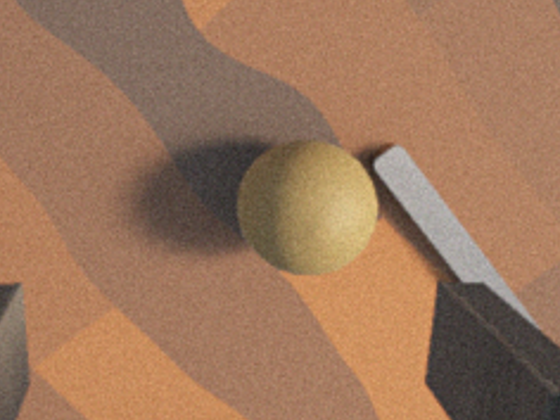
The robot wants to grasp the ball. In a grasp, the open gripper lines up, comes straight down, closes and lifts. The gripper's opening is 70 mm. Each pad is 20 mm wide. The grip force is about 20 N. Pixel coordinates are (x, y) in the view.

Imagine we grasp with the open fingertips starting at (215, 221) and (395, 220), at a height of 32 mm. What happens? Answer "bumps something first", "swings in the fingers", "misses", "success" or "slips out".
success
